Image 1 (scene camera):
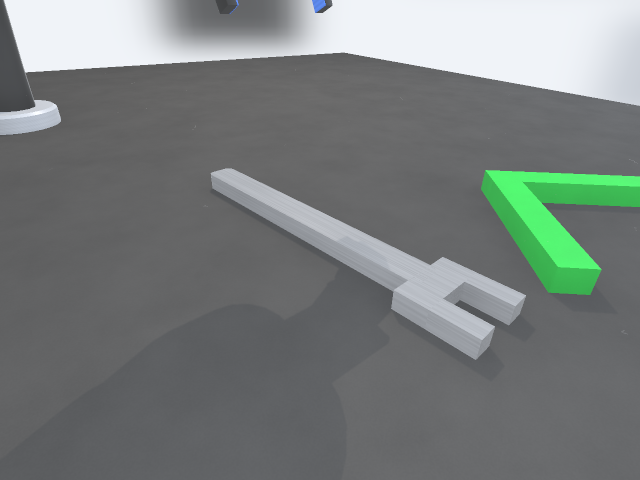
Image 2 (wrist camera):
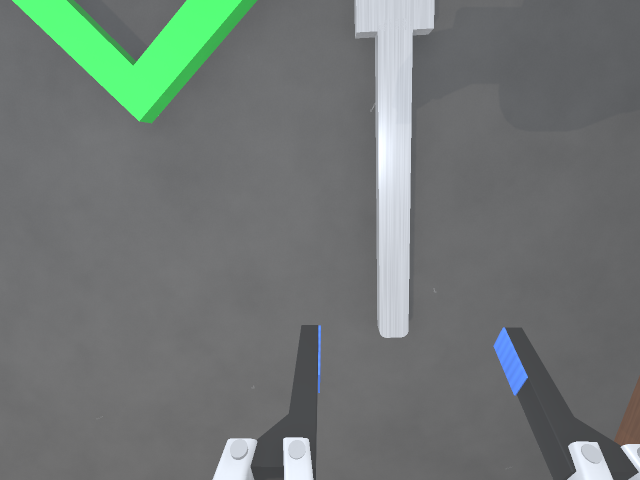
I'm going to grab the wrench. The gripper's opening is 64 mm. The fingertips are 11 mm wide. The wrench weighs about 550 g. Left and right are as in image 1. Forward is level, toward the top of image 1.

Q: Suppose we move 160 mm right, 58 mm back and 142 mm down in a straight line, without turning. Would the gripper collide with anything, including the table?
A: Yes.
